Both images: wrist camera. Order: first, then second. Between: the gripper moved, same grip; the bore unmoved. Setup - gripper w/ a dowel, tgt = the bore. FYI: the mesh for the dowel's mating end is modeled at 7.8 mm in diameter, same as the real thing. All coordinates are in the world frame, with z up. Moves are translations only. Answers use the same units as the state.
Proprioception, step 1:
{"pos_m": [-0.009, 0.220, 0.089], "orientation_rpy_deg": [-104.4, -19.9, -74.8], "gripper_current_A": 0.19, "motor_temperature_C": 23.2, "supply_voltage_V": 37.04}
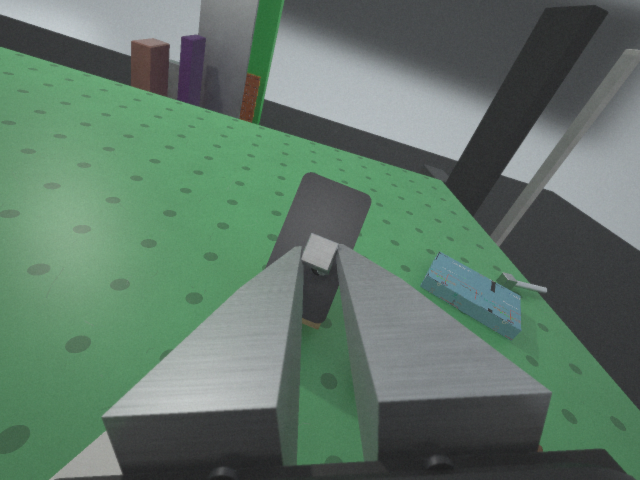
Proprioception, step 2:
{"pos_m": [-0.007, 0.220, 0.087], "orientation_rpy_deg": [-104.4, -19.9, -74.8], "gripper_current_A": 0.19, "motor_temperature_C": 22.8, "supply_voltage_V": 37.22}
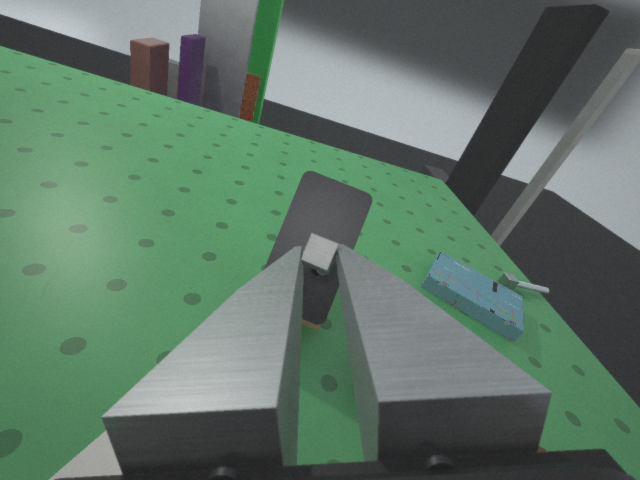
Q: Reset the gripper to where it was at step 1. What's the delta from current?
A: [-0.002, 0.000, 0.002]
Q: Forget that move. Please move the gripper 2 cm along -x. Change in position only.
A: [-0.020, 0.000, 0.000]
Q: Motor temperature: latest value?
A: 22.8 C
